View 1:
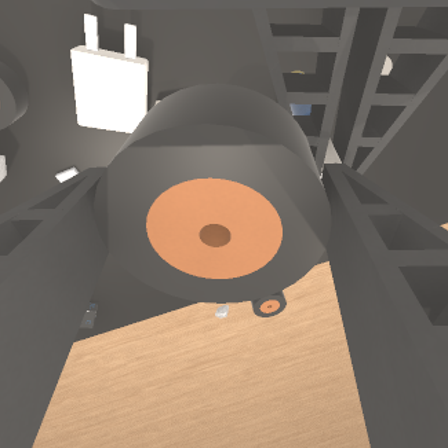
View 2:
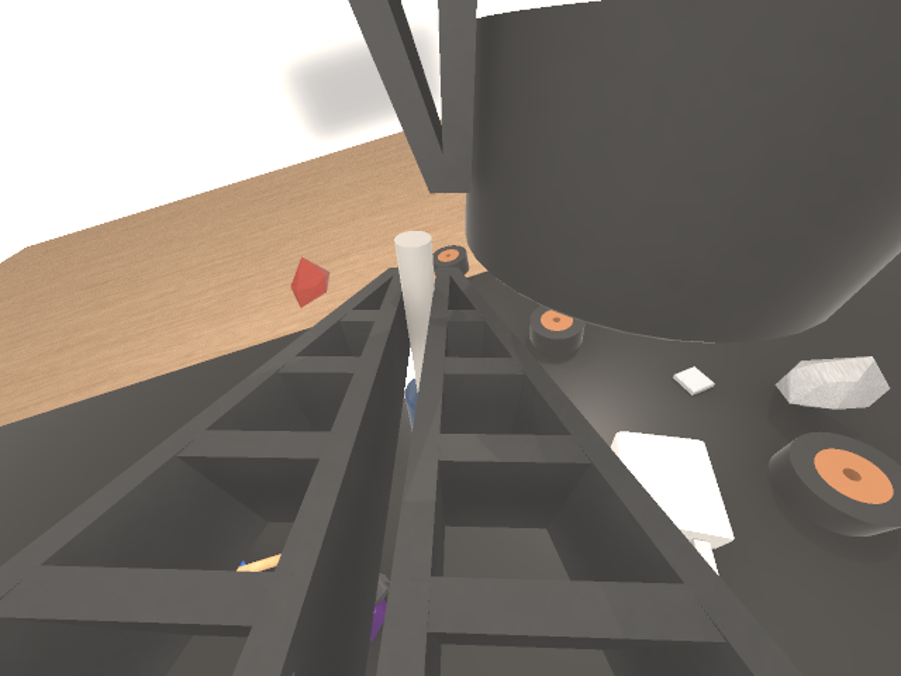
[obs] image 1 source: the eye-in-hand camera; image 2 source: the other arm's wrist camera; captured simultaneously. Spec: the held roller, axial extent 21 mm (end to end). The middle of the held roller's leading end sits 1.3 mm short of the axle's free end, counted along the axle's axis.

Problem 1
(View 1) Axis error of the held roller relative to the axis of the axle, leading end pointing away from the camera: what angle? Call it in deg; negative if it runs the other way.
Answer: 0
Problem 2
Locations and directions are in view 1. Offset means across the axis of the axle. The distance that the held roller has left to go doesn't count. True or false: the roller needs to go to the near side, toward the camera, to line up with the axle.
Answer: False
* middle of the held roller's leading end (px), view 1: (222, 177)
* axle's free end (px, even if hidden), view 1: (339, 185)
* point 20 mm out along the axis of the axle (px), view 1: (363, 241)
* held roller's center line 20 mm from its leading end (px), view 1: (215, 233)
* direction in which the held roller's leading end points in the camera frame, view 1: [0.00, -0.64, 0.77]
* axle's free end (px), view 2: (412, 238)
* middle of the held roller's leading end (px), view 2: (621, 237)
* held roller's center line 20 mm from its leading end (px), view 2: (704, 25)
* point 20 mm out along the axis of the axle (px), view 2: (392, 53)
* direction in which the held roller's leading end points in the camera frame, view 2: [0.02, 0.72, 0.69]
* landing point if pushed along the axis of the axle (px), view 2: (617, 246)
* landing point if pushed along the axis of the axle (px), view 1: (223, 174)
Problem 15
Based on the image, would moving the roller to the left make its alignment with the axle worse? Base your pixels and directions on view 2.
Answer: No
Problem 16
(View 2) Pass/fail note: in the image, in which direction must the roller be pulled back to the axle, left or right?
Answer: Left
